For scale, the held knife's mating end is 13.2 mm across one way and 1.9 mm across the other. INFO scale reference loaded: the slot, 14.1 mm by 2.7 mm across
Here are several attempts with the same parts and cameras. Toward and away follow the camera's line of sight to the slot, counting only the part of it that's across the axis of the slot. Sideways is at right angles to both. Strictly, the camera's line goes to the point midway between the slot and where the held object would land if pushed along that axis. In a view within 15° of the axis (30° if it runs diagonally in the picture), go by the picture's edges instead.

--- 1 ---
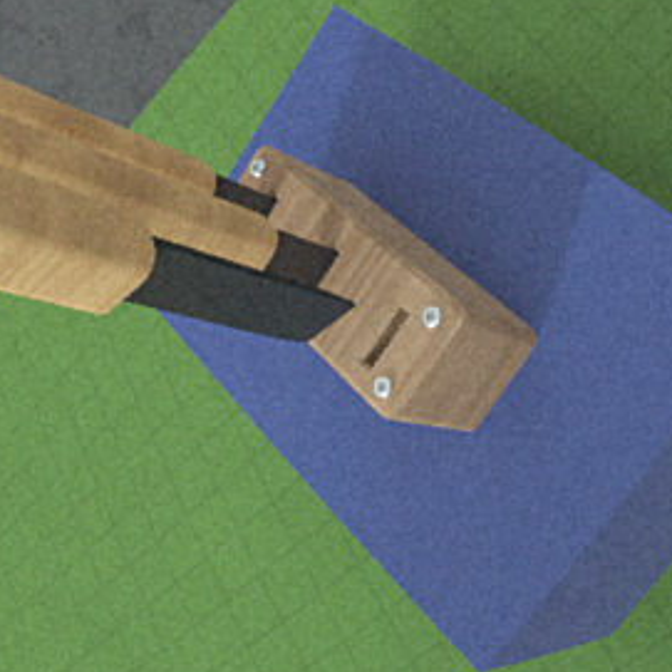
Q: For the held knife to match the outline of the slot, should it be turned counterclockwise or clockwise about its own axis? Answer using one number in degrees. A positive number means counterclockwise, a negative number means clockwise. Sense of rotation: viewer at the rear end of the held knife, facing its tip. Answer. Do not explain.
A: 21
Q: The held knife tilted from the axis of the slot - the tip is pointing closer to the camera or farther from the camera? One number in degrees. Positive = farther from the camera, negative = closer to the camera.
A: 2
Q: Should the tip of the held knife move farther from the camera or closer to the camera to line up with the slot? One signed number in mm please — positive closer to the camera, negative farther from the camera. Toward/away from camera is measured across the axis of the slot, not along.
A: -4.4
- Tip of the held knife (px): (330, 322)
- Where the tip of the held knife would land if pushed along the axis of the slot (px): (400, 342)

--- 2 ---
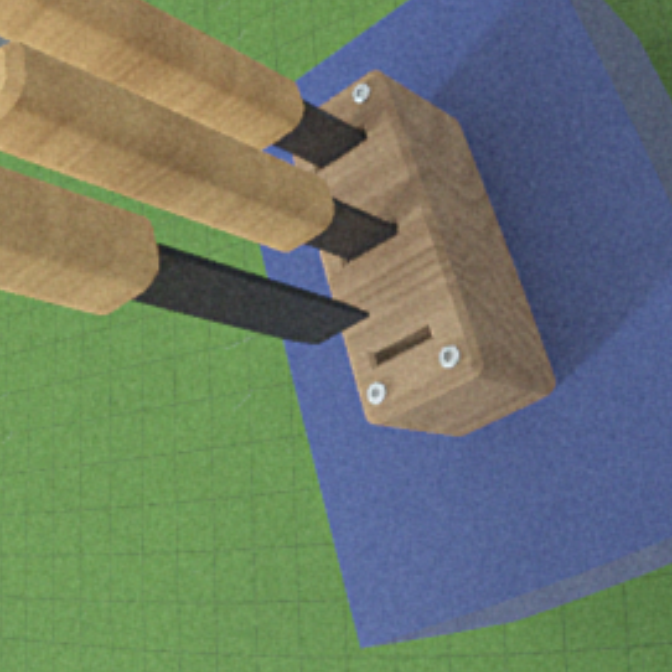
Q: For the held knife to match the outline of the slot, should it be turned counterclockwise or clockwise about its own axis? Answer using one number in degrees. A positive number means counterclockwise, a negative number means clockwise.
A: 0
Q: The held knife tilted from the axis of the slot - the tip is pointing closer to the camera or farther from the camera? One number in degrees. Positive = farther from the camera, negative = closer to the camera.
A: 0
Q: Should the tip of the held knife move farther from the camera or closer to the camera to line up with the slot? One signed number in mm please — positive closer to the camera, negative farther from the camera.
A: 0.0
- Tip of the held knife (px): (342, 329)
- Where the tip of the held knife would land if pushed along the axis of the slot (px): (400, 344)

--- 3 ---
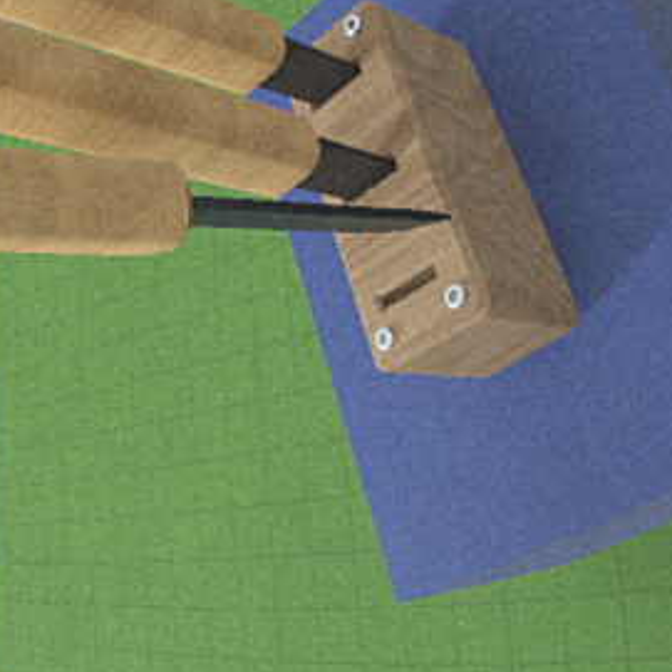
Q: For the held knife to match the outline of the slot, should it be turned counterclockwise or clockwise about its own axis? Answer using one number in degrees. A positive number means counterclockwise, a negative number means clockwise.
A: 21
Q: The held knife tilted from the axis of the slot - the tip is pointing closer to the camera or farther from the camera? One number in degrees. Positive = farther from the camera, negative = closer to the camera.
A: -5
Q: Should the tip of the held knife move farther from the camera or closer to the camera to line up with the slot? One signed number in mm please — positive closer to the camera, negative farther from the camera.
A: -9.7
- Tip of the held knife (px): (425, 223)
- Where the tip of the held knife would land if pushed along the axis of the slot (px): (458, 231)

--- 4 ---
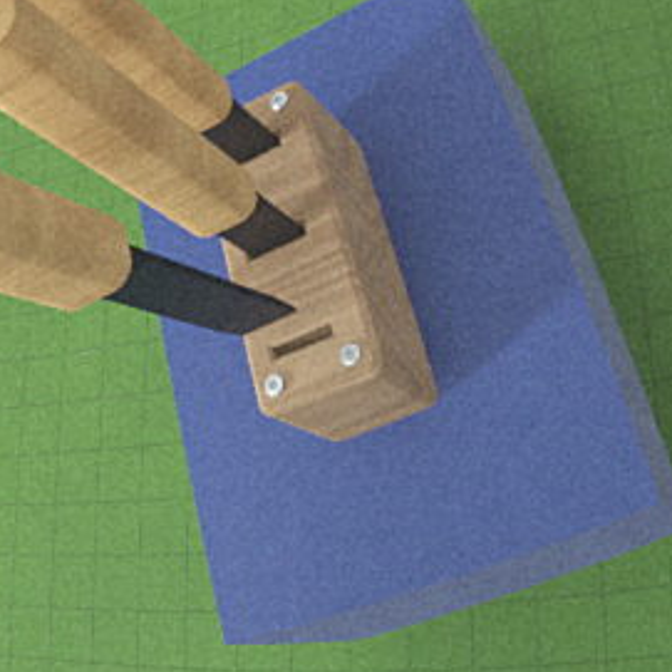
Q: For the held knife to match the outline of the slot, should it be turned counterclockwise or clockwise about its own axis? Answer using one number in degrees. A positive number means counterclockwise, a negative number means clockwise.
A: 0
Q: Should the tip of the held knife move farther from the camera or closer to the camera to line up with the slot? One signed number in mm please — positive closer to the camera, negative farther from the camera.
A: -0.1
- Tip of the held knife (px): (269, 321)
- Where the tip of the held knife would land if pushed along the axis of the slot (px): (301, 339)

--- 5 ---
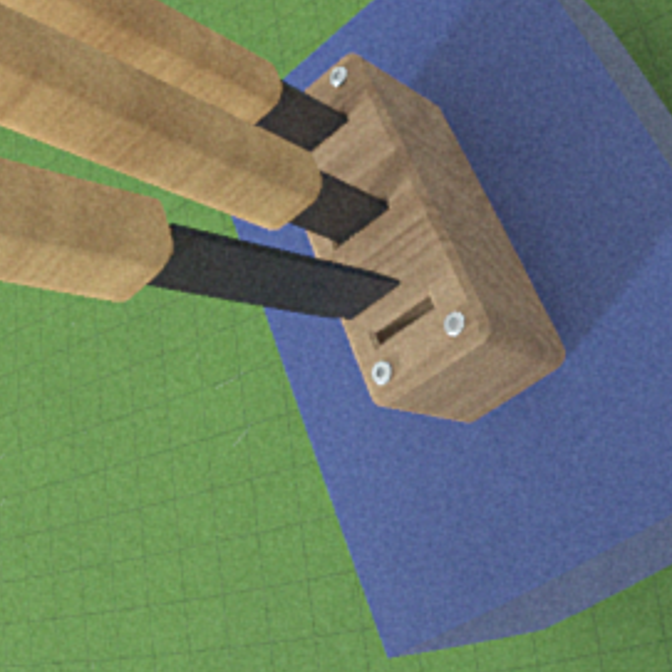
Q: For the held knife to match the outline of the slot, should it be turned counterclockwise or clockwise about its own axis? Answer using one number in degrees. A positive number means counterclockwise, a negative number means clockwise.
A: 3
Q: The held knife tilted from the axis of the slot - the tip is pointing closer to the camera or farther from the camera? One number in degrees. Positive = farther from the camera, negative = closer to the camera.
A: -3
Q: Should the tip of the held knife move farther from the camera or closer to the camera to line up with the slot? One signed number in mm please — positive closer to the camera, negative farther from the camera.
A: -1.6
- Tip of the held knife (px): (375, 300)
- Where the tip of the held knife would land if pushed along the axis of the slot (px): (411, 312)

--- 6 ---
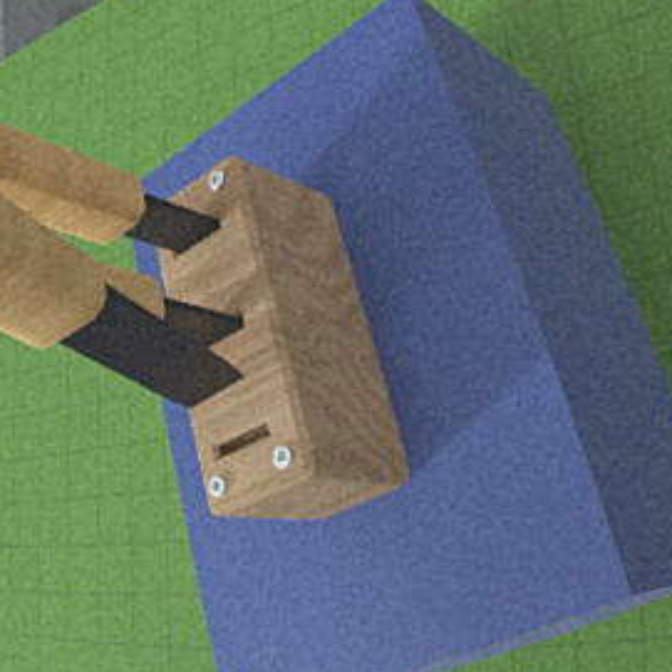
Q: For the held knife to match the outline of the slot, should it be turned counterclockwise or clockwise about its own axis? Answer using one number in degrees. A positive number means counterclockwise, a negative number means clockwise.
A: -11
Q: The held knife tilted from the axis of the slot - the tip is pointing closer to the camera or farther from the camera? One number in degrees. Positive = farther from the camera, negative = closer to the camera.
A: 16
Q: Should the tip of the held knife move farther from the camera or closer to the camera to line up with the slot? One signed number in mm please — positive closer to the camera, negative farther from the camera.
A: 0.4
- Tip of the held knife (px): (217, 391)
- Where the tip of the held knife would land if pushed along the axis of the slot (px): (245, 396)

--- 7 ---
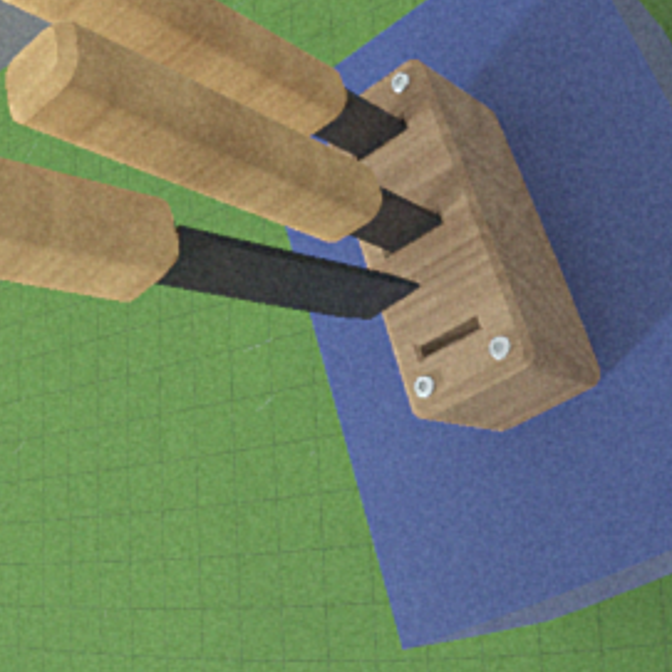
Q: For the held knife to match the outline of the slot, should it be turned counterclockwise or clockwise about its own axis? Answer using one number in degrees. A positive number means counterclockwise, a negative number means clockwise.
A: 1
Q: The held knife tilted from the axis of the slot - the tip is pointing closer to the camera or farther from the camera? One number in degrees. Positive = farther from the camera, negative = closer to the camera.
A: -6
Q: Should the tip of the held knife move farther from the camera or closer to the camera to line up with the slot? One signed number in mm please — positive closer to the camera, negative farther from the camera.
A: -0.7
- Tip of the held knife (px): (394, 301)
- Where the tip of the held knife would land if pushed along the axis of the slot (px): (455, 321)

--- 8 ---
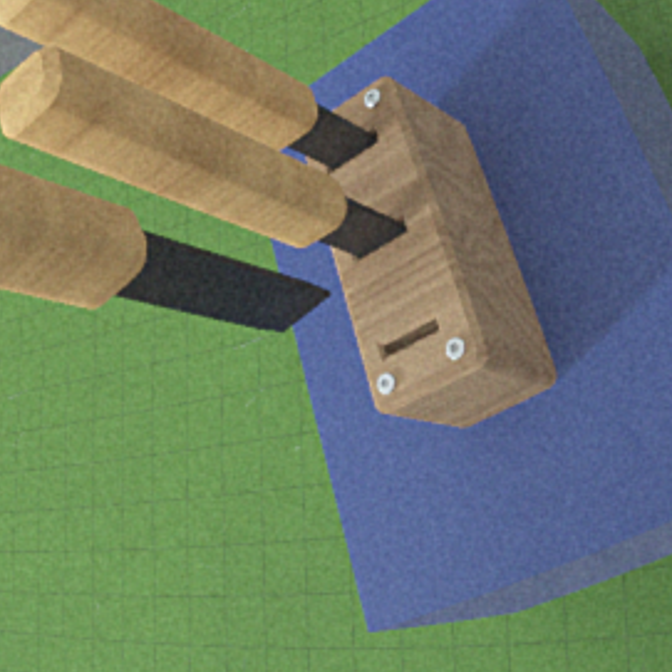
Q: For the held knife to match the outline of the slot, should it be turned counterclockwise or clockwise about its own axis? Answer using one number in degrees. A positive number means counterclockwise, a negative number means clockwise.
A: -10
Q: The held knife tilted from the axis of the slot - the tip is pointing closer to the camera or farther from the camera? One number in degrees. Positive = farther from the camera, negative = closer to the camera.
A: 6
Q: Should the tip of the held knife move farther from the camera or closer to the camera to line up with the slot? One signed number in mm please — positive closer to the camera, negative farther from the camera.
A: 4.6
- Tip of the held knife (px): (306, 311)
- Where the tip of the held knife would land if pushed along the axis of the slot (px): (390, 336)
